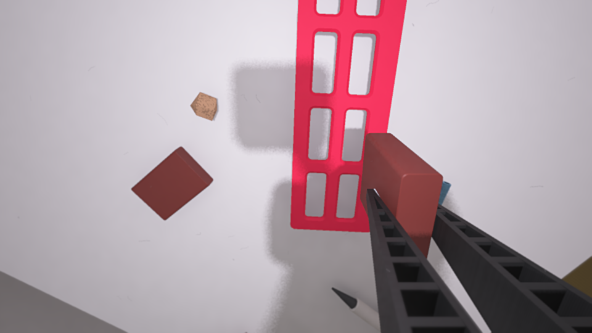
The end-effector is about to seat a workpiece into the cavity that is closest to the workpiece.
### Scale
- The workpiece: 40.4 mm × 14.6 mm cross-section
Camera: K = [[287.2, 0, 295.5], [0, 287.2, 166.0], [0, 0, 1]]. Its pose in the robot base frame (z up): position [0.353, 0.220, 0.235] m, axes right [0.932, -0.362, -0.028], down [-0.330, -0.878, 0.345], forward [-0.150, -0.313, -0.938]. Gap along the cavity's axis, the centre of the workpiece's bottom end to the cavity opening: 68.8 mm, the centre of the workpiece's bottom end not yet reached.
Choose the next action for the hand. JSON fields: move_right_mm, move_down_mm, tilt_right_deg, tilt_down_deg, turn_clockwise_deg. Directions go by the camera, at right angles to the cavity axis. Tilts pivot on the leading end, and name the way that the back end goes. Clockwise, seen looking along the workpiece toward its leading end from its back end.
{"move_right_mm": -0.4, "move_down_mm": 0.0, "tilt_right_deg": -2, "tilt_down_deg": -1, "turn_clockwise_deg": 2}

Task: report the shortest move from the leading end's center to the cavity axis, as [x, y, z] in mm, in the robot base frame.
[-0.3, 0.1, 0.0]

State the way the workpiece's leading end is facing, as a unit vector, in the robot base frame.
[-0.02, 0.03, -1.00]

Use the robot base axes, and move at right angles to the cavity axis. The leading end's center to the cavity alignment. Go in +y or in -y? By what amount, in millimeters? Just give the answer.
0.1 mm +y

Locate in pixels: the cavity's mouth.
(354, 137)

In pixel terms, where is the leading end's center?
(375, 168)

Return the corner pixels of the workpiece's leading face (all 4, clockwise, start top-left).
(365, 132), (393, 132), (384, 201), (359, 201)

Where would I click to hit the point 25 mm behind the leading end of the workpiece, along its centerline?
(389, 188)

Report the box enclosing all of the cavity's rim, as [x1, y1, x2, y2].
[341, 109, 368, 163]

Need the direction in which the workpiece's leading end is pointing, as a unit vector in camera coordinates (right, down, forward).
[0.00, -0.36, 0.93]

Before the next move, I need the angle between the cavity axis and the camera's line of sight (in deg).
17

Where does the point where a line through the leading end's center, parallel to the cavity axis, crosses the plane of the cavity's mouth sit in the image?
(355, 137)

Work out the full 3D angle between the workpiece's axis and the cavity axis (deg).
2
